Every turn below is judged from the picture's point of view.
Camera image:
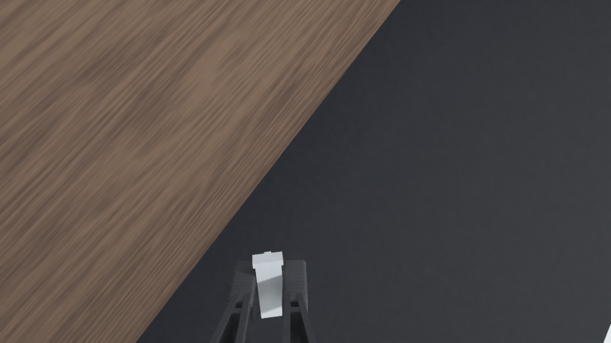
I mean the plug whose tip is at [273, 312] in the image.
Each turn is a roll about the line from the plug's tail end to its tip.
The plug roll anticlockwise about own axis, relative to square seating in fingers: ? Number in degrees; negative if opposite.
+6
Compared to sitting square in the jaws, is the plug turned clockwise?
no
